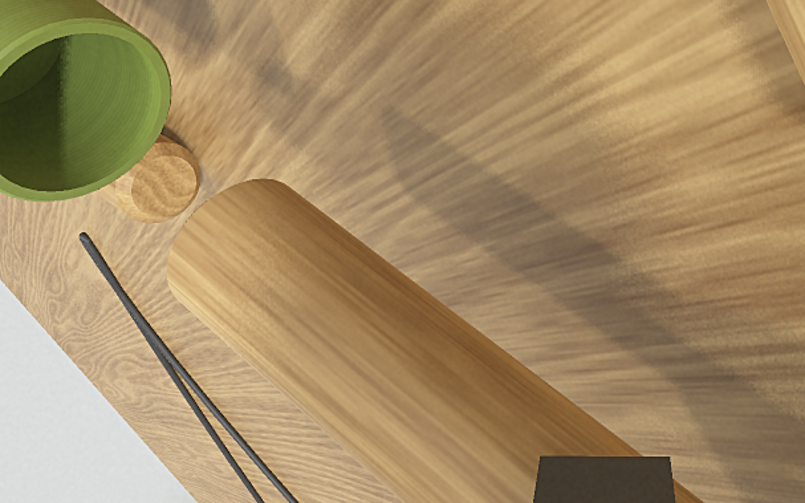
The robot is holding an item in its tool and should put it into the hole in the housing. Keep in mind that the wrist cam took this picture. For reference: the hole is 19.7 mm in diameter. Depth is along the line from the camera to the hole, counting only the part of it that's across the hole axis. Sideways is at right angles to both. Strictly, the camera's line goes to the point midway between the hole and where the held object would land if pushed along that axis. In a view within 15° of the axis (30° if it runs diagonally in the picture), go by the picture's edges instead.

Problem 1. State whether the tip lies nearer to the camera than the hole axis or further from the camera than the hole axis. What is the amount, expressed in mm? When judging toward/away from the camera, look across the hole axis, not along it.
further, 8 mm
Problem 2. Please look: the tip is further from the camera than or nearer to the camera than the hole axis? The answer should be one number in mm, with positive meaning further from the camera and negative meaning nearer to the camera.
8
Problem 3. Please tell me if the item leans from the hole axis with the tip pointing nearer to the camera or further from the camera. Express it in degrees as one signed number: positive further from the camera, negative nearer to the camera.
0
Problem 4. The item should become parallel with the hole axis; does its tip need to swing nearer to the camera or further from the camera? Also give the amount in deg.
0 degrees
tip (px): [227, 235]
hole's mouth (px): [77, 114]
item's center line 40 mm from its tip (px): [488, 452]
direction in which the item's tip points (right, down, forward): [-0.78, -0.48, 0.40]
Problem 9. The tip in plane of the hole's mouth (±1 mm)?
no
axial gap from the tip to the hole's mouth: 21 mm
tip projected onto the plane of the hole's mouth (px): [120, 147]
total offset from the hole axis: 8 mm
